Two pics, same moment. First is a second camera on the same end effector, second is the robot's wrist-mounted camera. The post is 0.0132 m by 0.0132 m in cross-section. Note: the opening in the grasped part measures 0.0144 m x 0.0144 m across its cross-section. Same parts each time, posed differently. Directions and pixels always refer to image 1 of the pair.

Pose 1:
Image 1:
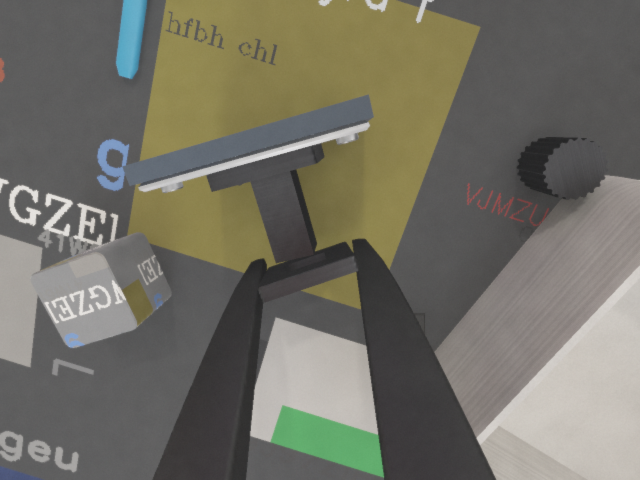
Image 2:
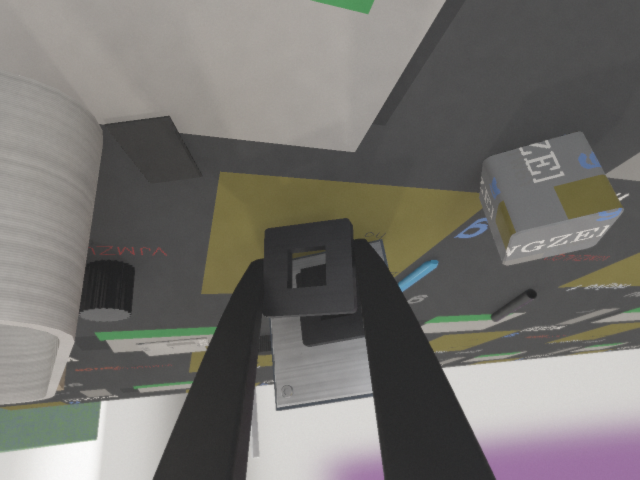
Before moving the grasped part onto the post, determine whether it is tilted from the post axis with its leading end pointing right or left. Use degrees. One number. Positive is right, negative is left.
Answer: -3.0

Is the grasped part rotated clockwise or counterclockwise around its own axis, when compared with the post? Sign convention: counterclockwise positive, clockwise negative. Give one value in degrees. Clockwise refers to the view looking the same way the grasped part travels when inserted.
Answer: -7.8

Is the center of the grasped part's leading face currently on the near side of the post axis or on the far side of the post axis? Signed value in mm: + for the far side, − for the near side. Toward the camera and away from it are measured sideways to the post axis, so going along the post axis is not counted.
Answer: 2.9

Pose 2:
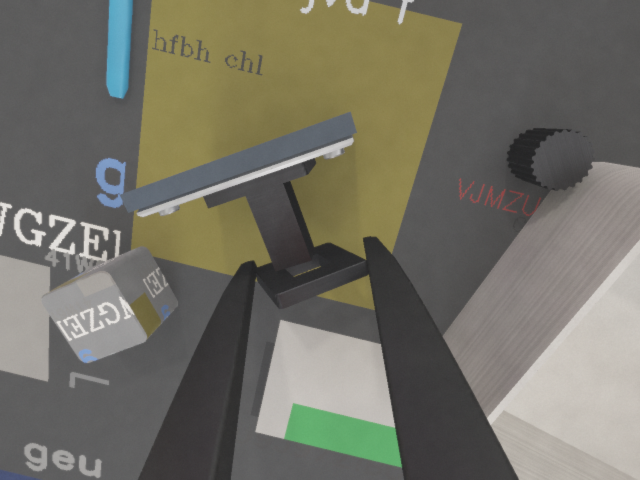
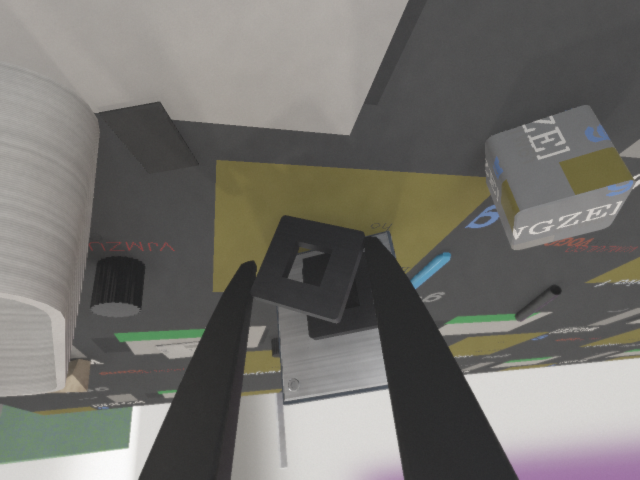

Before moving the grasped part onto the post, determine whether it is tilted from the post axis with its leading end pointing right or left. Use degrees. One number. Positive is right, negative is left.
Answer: 5.3

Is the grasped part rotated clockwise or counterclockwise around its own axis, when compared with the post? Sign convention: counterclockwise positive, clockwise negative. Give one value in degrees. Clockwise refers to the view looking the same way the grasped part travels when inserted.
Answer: -26.2
